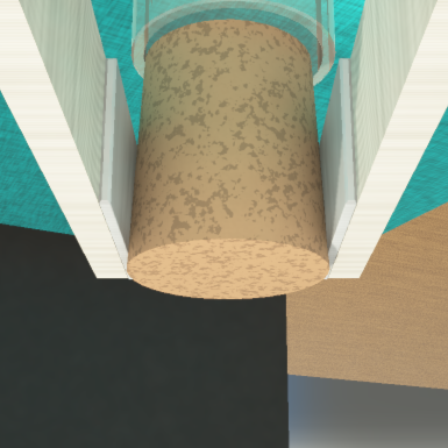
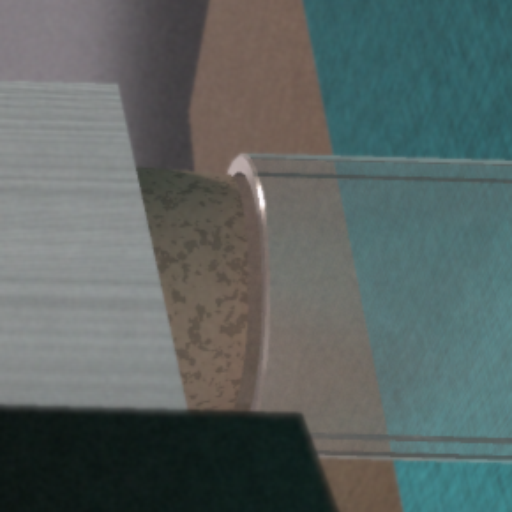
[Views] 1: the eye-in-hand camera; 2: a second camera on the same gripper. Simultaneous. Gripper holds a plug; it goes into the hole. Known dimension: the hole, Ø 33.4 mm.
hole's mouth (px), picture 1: x=233, y=60
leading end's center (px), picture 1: x=228, y=67
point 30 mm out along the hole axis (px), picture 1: x=233, y=210
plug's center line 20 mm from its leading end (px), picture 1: x=228, y=166
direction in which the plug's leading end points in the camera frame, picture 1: [0.00, -0.96, 0.29]
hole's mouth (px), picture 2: x=234, y=303
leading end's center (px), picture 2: x=224, y=296
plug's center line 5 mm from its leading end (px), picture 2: x=184, y=295
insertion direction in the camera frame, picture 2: [1.00, 0.03, 0.00]
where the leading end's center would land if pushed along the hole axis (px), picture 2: x=235, y=296
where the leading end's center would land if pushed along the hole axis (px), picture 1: x=228, y=60

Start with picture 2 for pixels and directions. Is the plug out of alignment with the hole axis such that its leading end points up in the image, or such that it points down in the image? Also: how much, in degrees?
0°

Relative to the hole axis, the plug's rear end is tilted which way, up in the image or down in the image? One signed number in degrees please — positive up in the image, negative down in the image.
0

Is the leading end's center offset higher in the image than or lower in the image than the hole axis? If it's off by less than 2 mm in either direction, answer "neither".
neither

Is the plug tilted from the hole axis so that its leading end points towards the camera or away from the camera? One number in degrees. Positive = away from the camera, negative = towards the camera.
0

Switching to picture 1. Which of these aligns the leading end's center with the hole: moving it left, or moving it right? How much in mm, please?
1 mm right
